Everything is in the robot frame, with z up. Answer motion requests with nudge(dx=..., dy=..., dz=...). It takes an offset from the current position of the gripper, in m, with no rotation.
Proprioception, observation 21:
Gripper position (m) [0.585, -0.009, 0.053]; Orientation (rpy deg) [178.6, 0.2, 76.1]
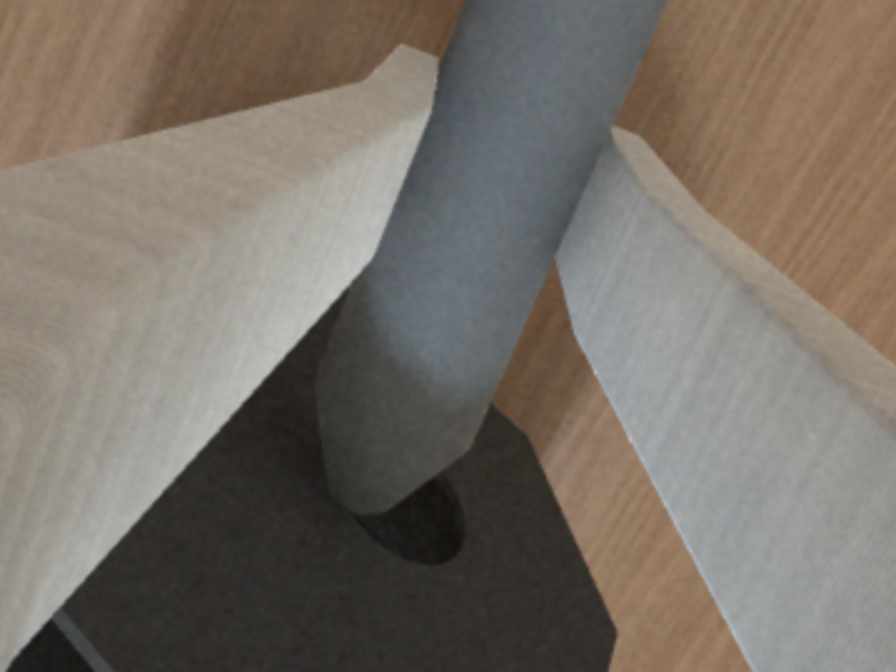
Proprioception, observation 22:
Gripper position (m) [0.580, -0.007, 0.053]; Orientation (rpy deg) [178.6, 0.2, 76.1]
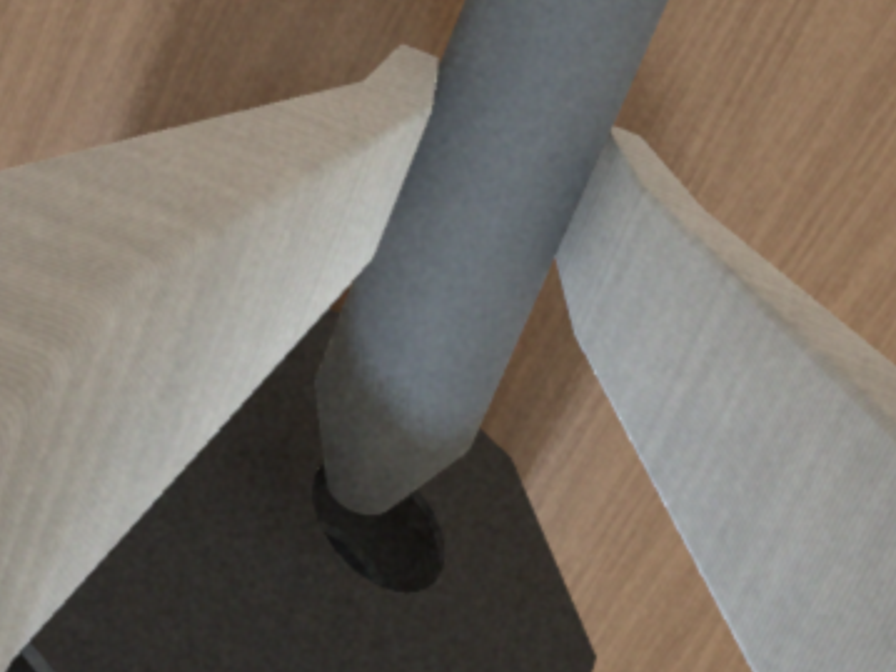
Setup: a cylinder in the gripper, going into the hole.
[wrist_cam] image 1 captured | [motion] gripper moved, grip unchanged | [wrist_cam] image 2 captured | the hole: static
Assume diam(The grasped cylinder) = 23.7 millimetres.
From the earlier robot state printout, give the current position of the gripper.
[0.580, -0.007, 0.053]

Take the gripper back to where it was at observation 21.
nudge(dx=0.005, dy=-0.002, dz=0.000)

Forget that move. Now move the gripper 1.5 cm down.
nudge(dx=0.000, dy=0.000, dz=-0.015)
